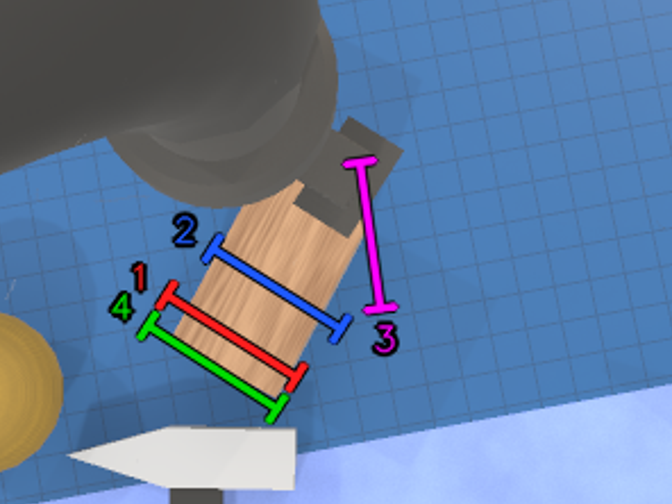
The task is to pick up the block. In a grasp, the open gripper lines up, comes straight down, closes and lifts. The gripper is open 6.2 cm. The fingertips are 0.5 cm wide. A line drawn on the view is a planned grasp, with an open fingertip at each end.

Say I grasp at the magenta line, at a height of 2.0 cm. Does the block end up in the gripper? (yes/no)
no
